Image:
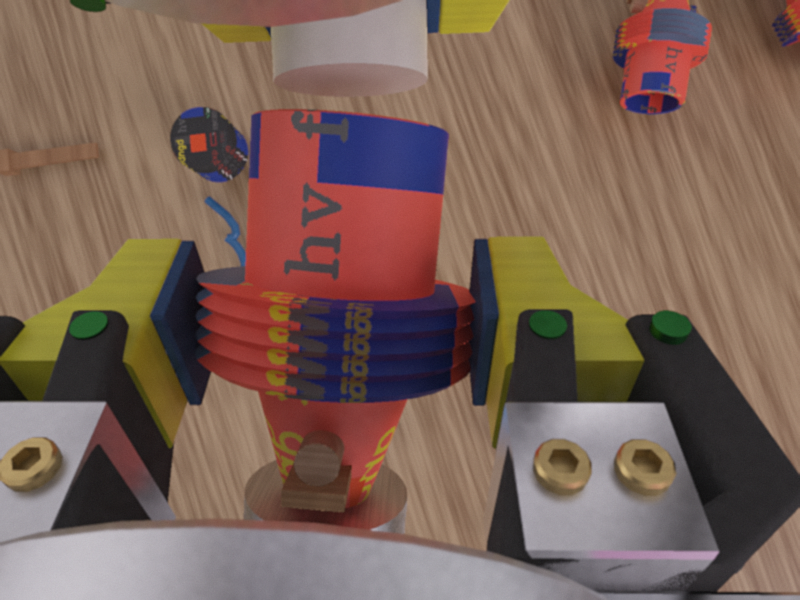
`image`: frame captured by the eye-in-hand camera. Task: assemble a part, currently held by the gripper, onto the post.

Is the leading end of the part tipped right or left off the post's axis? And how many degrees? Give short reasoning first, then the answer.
Leading end at x=351, y=125
50 mm back along its center line: x=331, y=431
If it were straight, that would be at x=362, y=434
The difference has a component of 31.4 px left
At about 5.95 px/mm, that's 31.4 / 5.95 = 5.3 mm
Its tail end leans asin(5.3 / 50) = 6° that way, so its leading end points right
So: 6° right
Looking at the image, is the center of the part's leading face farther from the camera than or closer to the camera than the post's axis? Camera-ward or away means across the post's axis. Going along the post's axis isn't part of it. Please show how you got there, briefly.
Leading end at x=351, y=125, post at x=351, y=82
Gap along the axis ≈ 7.2 mm
Pushed straight on, it lands at x=349, y=76
Its miss has a component of 5.5 px closer to the camera
Scale that way ≈ 1.43 px/mm
Offset = 5.5 / 1.43 = 3.8 mm
So: closer
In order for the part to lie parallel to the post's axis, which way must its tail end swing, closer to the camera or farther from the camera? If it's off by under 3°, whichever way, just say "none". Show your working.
If it were straight, the part would be seen about 82° from end-on
It's seen about 83° from end-on
Its tail end leans 83 - 82 = 1° farther from the camera, so its leading end points closer to the camera
So: none
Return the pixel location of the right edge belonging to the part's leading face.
x=447, y=134
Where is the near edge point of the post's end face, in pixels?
x=350, y=63
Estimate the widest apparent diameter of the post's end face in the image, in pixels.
153
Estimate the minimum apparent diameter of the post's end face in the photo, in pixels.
34
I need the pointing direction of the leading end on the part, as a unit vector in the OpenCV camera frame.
[0.08, -0.98, -0.18]
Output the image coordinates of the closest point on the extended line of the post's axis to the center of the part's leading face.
x=352, y=129
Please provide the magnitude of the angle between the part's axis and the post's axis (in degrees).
6
